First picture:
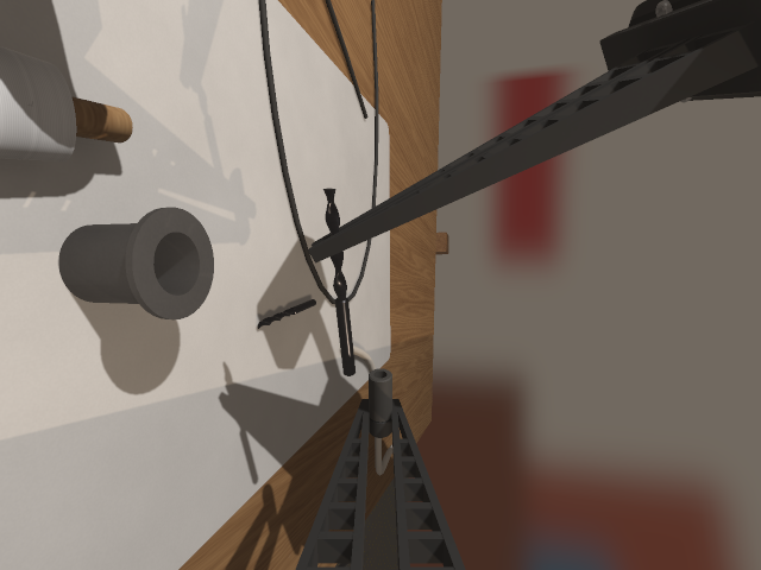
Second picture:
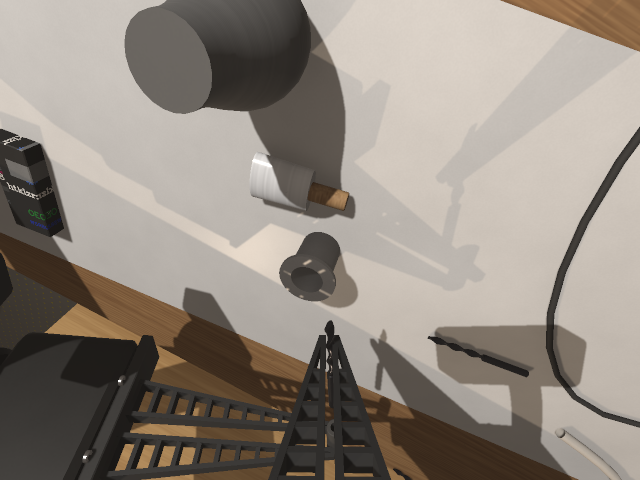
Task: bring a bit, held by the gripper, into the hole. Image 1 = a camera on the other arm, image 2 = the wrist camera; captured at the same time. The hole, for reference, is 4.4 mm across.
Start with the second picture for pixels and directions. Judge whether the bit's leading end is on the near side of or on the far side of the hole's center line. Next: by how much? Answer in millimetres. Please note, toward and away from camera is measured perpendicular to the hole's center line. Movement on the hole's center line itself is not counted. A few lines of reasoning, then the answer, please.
The second picture: leading end at [333, 404], hole at [335, 427]
The first picture: leading end at [349, 373], hole at [380, 374]
Let g be the gap along the axis, d the offset away from the second picture's camera, and s the offset to the right in the second picture
s ≈ -1.2 mm
In the second picture it looks 9.9 mm out along the axis: 0.37 g + 0.93 d + 0.01 s = 9.9
In the first picture it looks 0.3 mm out along the axis: 0.84 g + 0.02 d + 0.55 s = 0.3
Solving: g = 0.9 mm, d = 10.3 mm
=> 10.3 mm to the far side

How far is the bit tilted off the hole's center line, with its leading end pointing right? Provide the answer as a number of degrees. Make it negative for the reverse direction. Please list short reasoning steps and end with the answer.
Leading end at [333, 404]
50 mm back along its center line: [329, 341]
If it were straight, that would be at [333, 348]
The difference has a component of 4.0 px left
At about 2.46 px/mm, that's 4.0 / 2.46 = 1.6 mm
Its back end leans asin(1.6 / 50) = 2° that way, so its leading end points right
=> 2

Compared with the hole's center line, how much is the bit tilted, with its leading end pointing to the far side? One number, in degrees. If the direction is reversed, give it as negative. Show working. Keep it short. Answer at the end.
If it were straight, the bit would be seen about 24° from end-on
It's seen about 28° from end-on
Its back end leans 28 - 24 = 4° to the far side, so its leading end points to the near side
=> -4

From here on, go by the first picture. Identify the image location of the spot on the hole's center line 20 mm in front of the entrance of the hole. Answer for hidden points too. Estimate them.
[380, 320]

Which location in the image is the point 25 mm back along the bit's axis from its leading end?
[342, 306]

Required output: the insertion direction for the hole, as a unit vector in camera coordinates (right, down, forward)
[0.00, 0.93, 0.36]

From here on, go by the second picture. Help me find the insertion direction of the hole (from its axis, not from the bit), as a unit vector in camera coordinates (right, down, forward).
[0.02, 0.76, 0.66]

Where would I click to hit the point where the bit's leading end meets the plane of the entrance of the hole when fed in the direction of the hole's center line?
[333, 405]

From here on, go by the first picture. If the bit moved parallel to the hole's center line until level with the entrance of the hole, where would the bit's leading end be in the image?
[349, 375]
